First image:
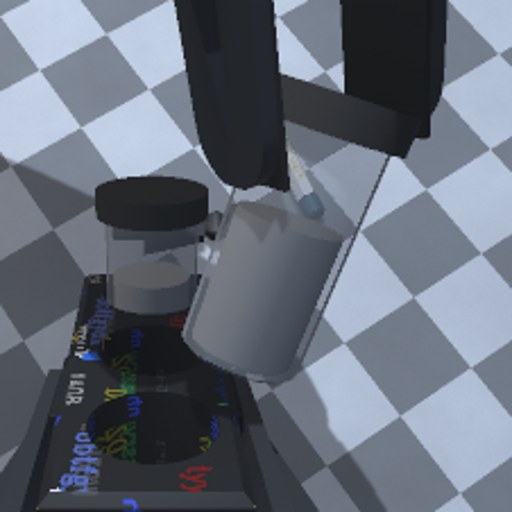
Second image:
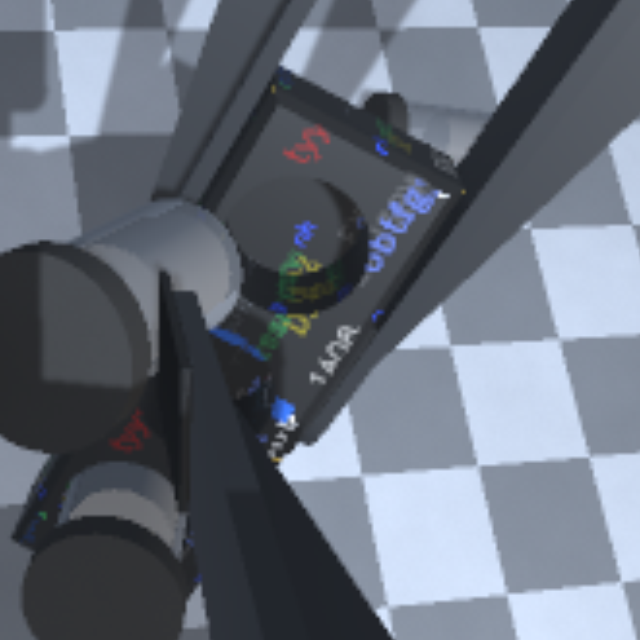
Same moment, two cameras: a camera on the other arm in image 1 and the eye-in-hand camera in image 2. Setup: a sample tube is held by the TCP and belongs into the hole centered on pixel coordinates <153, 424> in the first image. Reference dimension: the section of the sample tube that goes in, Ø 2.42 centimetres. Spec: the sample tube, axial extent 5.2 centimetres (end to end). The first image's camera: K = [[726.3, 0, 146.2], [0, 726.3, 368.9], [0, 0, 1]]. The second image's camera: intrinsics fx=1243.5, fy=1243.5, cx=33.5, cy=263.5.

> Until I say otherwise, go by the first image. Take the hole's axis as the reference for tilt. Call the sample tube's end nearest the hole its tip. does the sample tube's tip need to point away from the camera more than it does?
yes

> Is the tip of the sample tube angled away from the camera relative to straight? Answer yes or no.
no

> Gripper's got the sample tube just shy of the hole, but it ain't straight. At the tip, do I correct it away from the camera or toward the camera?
Away

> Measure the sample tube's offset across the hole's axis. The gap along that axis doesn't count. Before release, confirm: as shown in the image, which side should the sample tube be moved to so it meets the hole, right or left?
Left

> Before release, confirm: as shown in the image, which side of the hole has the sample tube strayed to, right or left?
Right

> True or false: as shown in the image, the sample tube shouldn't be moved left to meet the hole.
False

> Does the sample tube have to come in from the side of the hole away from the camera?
Yes

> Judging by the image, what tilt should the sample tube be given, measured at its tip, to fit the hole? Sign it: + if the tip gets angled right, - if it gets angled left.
17°

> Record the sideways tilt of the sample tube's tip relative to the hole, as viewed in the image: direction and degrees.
Left, 17°
